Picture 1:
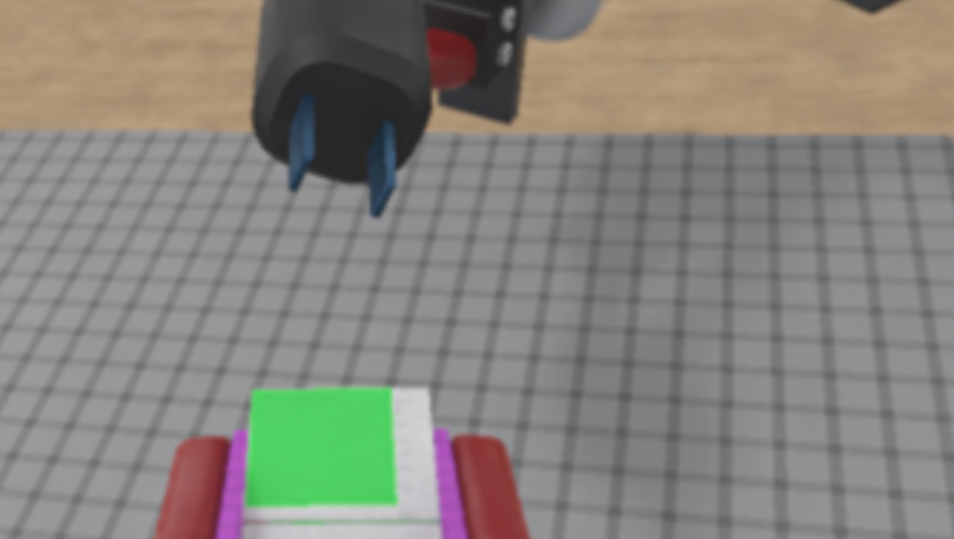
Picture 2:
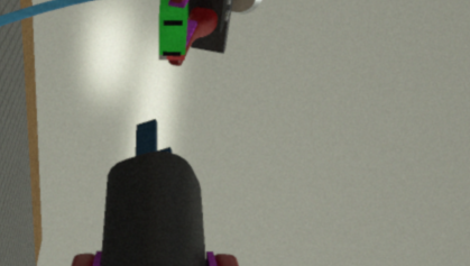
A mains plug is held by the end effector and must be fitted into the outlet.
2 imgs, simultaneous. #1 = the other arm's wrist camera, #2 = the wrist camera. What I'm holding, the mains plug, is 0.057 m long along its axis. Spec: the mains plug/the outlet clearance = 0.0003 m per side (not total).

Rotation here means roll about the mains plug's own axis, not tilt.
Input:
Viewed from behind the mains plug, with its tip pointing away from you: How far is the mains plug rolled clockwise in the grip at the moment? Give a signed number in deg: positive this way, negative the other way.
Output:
-22
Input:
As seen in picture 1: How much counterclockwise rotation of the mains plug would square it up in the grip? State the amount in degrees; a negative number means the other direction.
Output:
22
